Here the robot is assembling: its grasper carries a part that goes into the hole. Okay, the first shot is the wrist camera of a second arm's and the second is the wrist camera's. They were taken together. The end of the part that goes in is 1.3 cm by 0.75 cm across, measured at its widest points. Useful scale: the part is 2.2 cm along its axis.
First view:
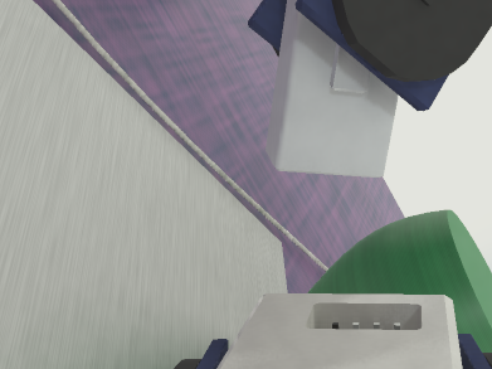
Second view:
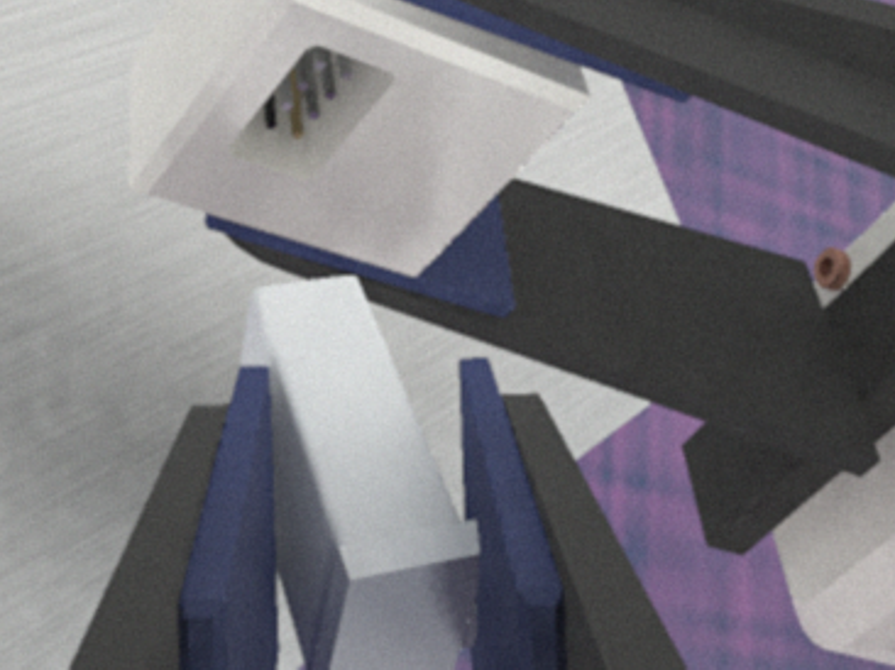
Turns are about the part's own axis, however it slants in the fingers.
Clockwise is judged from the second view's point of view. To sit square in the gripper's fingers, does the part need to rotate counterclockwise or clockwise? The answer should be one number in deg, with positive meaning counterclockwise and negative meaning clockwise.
10
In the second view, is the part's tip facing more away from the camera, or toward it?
Away
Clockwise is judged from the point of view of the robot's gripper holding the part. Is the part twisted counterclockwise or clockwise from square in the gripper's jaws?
Clockwise
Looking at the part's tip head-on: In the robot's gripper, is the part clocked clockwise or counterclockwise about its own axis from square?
Counterclockwise
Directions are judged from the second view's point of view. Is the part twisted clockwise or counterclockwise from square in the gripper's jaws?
Clockwise
